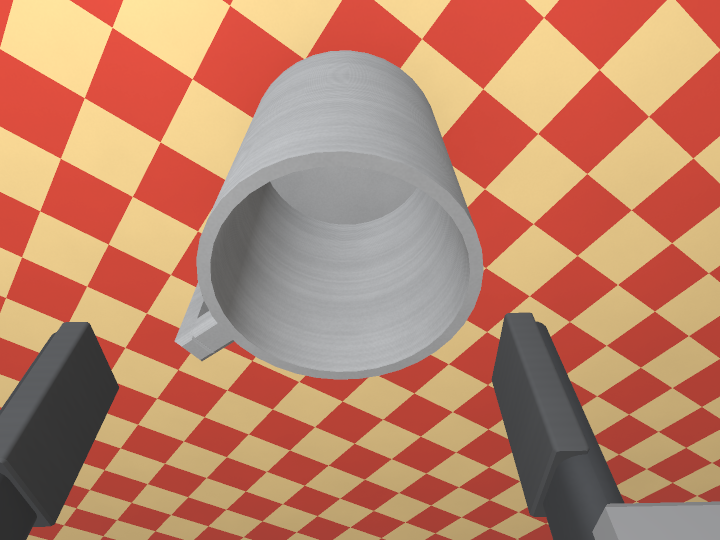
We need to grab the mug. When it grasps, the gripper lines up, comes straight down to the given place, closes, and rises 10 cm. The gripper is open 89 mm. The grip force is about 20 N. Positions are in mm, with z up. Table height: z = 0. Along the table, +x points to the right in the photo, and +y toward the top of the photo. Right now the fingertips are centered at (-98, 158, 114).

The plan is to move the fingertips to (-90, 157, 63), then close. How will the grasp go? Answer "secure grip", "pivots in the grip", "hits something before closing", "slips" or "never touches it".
secure grip
